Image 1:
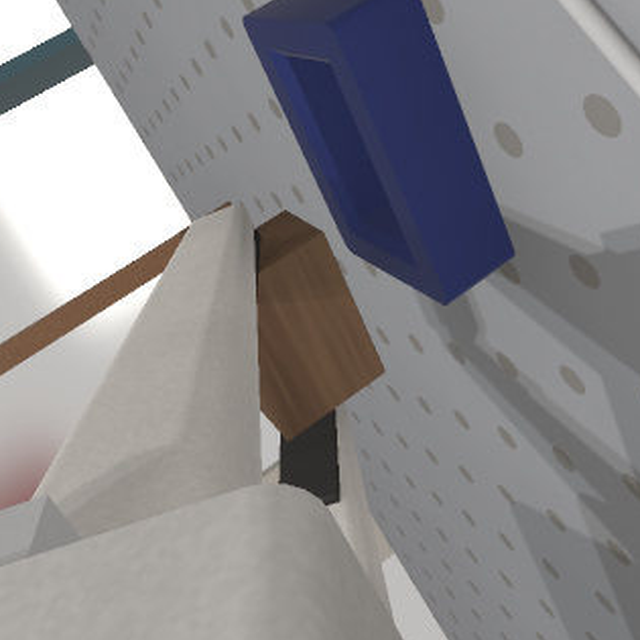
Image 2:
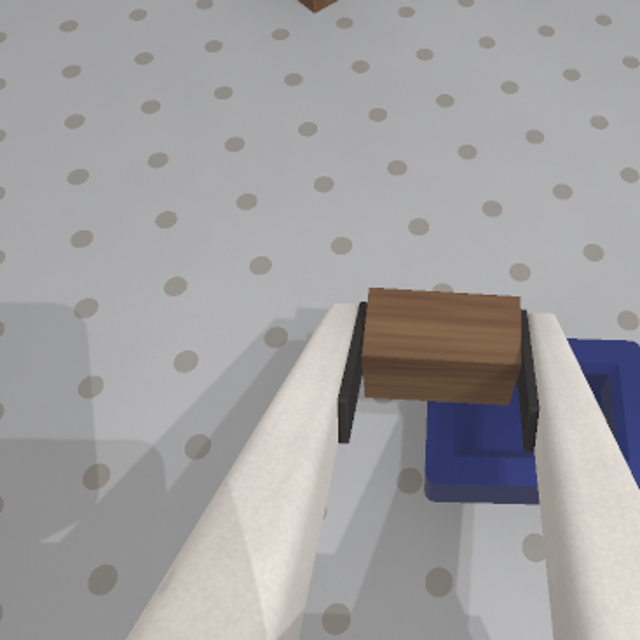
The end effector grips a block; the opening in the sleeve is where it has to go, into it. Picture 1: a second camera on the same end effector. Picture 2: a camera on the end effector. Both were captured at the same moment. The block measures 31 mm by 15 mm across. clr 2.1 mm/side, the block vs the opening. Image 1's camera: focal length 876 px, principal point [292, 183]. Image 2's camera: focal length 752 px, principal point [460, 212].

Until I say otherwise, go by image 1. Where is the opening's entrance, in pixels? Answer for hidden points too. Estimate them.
[341, 157]
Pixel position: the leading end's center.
[335, 290]
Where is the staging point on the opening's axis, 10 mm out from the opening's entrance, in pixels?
[293, 187]
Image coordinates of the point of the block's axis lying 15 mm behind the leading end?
[267, 335]
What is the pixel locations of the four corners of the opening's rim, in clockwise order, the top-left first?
[276, 60], [327, 70], [407, 256], [352, 227]
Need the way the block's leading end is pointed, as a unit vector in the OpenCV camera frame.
[0.82, -0.50, 0.28]
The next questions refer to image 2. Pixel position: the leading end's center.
[438, 369]
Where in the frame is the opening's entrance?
[539, 407]
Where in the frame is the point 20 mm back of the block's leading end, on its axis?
[443, 328]
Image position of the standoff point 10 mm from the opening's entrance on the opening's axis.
[545, 390]
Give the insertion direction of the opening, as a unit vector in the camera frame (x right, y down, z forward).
[-0.05, 0.58, 0.81]
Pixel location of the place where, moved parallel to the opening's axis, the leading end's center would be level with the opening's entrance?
[437, 386]
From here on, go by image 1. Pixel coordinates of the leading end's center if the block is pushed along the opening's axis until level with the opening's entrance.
[378, 261]
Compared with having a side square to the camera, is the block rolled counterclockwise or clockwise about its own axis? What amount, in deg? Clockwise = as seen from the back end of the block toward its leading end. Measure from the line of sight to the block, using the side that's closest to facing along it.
clockwise, 31.9°
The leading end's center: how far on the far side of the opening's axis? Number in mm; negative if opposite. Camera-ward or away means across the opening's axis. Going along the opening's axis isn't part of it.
+14.8
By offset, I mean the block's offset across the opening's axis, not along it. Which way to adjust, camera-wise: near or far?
Near.
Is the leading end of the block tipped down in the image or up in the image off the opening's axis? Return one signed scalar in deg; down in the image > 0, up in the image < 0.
+0.8
